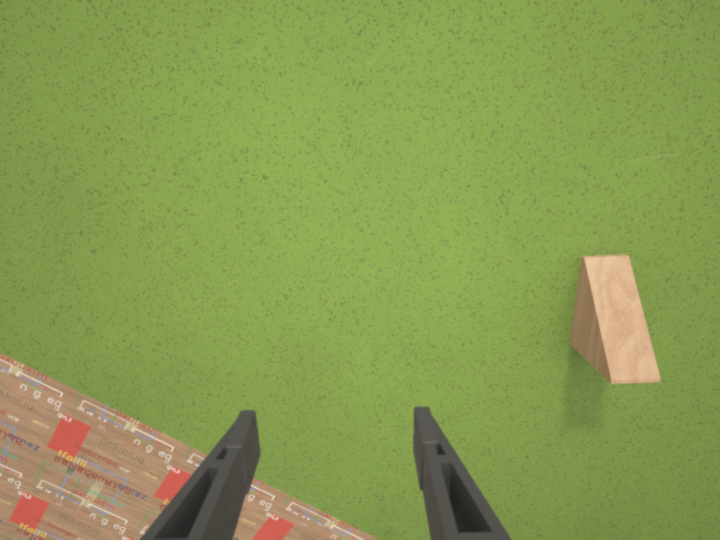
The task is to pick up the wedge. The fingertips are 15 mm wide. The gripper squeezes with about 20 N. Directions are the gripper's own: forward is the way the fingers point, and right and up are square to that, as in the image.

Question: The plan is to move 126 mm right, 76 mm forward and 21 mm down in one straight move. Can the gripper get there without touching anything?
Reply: No.
